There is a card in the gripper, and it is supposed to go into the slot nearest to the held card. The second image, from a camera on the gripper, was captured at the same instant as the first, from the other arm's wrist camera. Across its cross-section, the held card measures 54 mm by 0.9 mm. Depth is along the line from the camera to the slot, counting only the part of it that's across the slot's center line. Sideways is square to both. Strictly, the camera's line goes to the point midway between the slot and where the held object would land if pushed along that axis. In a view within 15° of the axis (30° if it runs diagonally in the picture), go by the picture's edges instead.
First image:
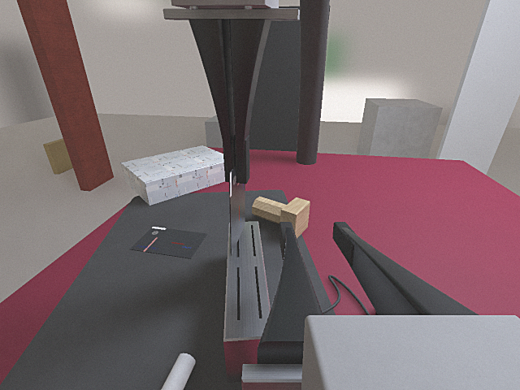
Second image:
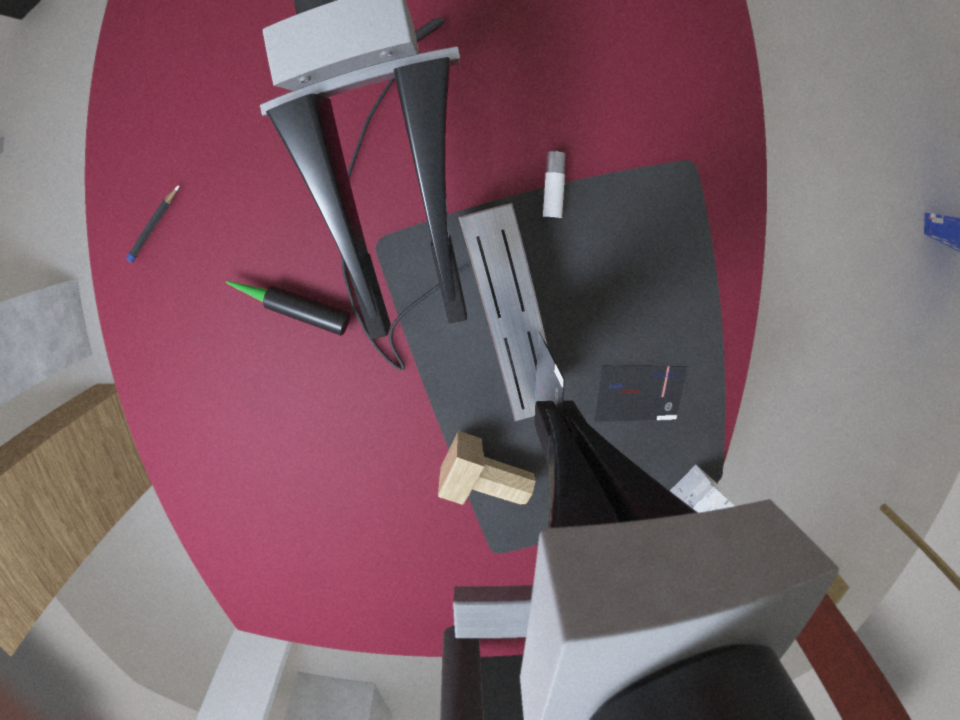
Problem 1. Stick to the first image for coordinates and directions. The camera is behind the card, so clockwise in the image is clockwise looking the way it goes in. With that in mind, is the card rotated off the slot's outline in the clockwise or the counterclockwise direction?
It's rotated off in the clockwise direction.

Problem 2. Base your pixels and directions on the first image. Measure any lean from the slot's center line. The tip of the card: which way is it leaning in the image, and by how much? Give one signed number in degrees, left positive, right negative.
2°

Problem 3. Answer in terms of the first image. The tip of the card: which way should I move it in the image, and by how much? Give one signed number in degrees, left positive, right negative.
-2°
